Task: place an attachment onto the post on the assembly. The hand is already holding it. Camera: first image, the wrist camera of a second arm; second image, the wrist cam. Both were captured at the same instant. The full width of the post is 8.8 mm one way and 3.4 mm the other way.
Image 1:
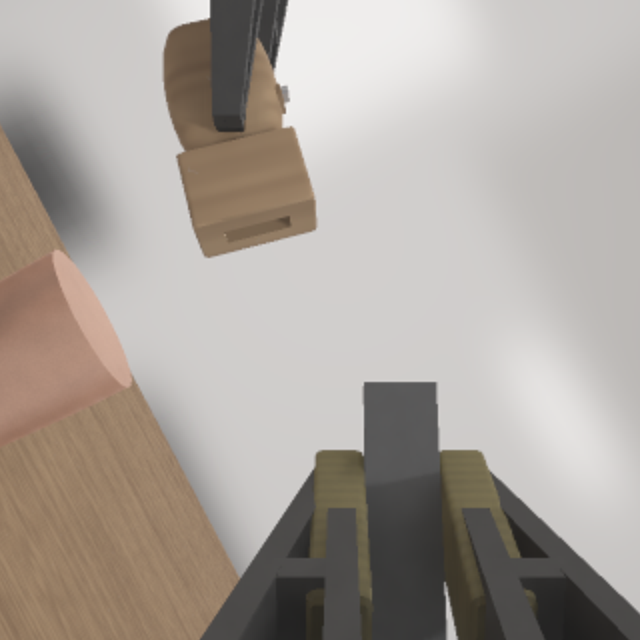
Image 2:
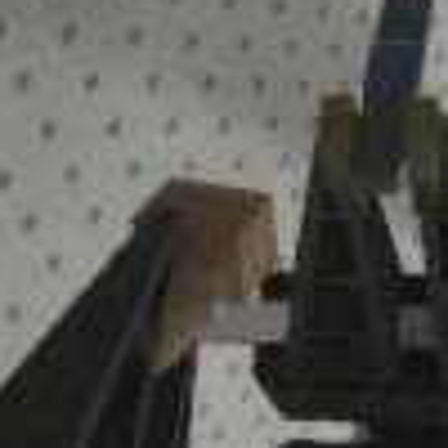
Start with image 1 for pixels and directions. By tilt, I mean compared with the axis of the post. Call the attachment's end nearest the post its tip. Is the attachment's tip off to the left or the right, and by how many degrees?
The right, 15.7°

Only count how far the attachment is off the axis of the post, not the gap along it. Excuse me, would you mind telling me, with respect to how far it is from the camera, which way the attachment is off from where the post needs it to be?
Too far from the camera

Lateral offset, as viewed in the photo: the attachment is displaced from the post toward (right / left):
Left

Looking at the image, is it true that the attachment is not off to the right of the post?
Yes
